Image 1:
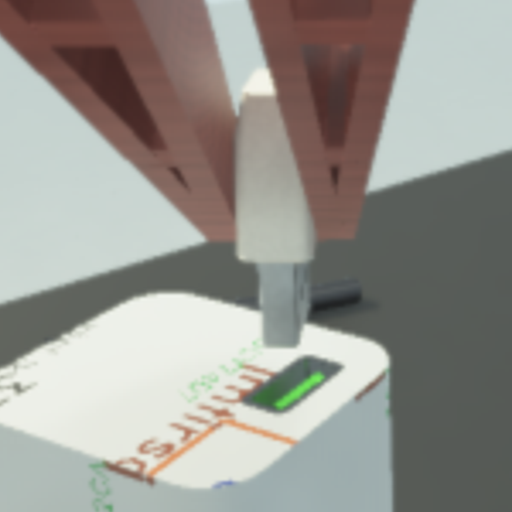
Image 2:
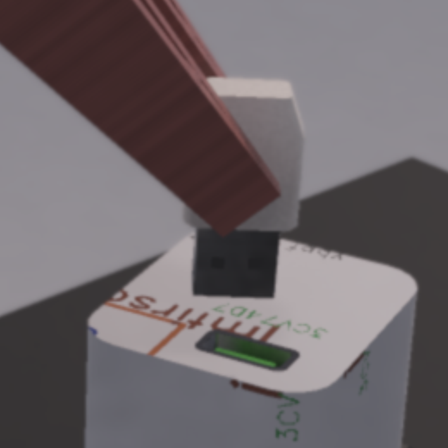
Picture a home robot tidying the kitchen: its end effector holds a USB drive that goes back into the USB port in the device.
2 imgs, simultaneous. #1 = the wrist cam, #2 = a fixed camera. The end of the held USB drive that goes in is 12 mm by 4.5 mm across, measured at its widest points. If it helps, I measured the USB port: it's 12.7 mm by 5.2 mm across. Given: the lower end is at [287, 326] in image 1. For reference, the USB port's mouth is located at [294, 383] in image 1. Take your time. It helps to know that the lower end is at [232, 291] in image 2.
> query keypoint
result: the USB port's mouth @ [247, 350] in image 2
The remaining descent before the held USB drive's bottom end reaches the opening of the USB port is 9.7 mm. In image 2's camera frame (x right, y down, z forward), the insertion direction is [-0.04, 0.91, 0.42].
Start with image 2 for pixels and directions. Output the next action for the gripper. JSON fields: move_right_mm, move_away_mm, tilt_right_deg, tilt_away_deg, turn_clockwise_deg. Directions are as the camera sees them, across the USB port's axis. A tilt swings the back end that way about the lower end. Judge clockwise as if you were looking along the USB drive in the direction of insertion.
{"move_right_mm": 2.7, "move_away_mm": 0.2, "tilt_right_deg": -1, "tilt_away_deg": 1, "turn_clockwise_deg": 29}
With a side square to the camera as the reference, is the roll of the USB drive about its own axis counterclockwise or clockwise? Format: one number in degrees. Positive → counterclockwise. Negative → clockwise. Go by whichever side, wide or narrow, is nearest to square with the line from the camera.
6
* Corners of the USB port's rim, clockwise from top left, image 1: [248, 400], [306, 358], [337, 367], [281, 410]
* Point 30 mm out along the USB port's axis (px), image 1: [280, 168]
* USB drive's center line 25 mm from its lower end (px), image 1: [279, 137]
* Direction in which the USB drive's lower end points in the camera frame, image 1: [-0.01, 0.94, 0.33]
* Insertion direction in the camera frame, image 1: [0.00, 0.94, 0.35]
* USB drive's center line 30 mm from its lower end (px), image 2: [248, 100]
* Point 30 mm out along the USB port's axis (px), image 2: [259, 163]
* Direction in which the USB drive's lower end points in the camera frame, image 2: [-0.06, 0.90, 0.43]
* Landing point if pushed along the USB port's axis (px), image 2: [229, 349]
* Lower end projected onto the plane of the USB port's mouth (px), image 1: [291, 393]
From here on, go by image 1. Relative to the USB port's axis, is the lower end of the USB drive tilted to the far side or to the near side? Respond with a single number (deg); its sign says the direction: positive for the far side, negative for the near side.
-1
